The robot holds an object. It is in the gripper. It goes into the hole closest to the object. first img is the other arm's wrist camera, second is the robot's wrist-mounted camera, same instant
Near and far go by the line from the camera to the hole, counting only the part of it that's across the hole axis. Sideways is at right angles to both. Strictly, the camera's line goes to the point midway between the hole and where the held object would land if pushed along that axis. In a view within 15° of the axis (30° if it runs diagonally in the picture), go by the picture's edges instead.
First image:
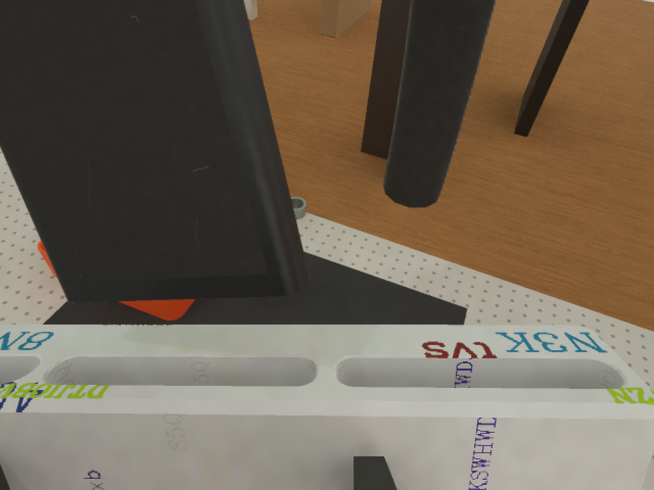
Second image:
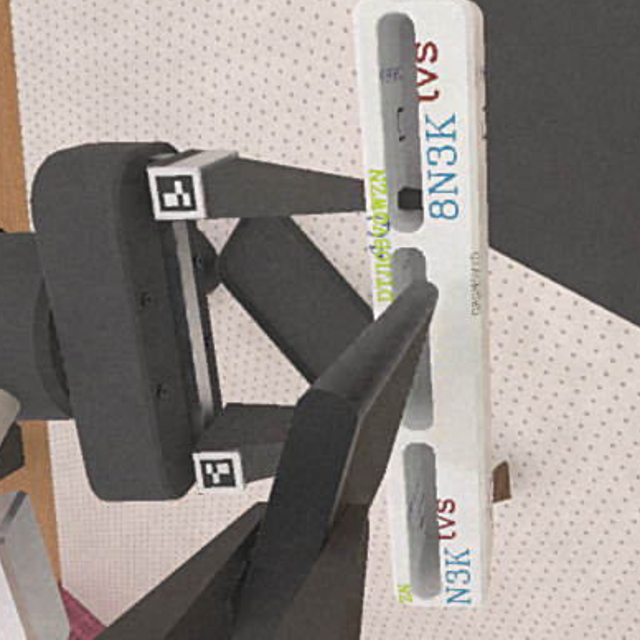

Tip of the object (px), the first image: x=177, y=290
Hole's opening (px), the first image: x=182, y=368

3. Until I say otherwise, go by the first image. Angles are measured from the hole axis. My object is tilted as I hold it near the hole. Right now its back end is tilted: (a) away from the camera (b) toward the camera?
a

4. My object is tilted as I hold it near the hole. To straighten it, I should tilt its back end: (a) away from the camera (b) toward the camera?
b

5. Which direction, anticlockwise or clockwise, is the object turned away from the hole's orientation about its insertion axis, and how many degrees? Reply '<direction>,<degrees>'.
clockwise,17

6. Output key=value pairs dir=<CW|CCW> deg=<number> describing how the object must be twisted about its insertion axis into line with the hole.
dir=CCW deg=17
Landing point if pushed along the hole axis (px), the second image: x=410, y=350

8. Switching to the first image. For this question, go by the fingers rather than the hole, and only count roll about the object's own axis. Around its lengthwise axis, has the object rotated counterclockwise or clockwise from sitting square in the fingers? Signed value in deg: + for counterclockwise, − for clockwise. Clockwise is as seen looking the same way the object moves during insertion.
-17
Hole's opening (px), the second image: x=412, y=343

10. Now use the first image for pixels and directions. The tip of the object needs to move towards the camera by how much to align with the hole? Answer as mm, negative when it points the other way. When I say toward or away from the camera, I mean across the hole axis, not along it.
-2.0
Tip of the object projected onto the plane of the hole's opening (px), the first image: x=190, y=371
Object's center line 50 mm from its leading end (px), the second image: x=359, y=444
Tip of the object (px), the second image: x=396, y=381
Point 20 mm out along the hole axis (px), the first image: x=169, y=298
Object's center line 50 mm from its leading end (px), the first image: x=97, y=60

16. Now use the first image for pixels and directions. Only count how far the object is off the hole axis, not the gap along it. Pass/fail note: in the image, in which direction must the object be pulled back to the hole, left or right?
Left

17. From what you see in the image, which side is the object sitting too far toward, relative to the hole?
The right
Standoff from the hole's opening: 22.7 mm
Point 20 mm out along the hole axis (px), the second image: x=401, y=370

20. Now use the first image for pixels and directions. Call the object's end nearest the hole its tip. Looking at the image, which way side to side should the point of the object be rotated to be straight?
Left

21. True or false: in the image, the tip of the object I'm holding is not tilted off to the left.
True

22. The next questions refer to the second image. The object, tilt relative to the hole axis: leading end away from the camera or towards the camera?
Away

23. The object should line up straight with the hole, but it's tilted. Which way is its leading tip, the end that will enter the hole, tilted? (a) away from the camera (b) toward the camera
a
